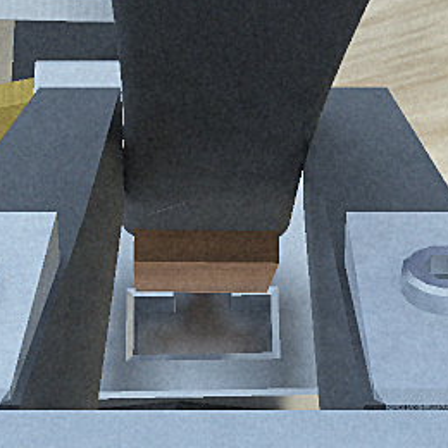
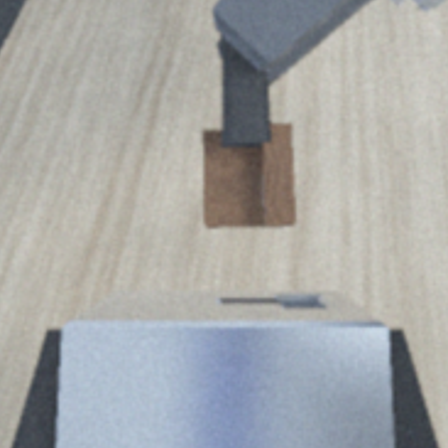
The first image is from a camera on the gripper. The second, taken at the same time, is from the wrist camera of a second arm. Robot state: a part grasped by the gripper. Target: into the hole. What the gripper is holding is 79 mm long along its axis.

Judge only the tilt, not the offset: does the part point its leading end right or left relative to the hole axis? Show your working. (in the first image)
Leading end at [201, 229]
50 mm back along its center line: [227, 54]
If it were straight, that would be at [202, 69]
The difference has a component of 25.1 px right
At about 14.36 px/mm, that's 25.1 / 14.36 = 1.7 mm
Its tail end leans asin(1.7 / 50) = 2° that way, so its leading end points left
=> Left
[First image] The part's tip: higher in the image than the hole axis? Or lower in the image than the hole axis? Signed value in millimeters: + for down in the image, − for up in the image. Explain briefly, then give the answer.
Leading end at [201, 229], hole at [202, 282]
Gap along the axis ≈ 10.6 mm
Pushed straight in, it lands at [201, 250]
Its miss has a component of 32.0 px up in the image
Scale that way ≈ 8.82 px/mm
Offset = 32.0 / 8.82 = 3.6 mm
=> -3.6
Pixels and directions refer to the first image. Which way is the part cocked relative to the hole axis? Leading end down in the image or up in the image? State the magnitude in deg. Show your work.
Leading end at [201, 229]
50 mm back along its center line: [227, 54]
If it were straight, that would be at [202, 69]
The difference has a component of 15.3 px up in the image
At about 13.48 px/mm, that's 15.3 / 13.48 = 1.1 mm
Its tail end leans asin(1.1 / 50) = 1° that way, so its leading end points down in the image
=> 1 degree down
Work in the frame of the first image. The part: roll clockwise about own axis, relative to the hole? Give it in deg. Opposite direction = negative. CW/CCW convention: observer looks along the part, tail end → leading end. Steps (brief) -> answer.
Across its leading end, its midline runs from [140, 228] to [262, 230]
Matched to the hole, that would run from [140, 229] to [262, 229]
So it's rolled about 1° clockwise
=> 1
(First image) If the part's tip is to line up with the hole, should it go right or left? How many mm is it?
0.1 mm right
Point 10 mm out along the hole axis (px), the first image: [202, 264]
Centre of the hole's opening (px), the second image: [273, 300]
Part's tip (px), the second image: [248, 227]
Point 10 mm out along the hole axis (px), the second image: [272, 231]
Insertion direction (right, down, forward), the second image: [0.00, 0.97, -0.22]
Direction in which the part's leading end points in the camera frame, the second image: [0.02, 0.97, -0.26]
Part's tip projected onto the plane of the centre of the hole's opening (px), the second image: [249, 301]
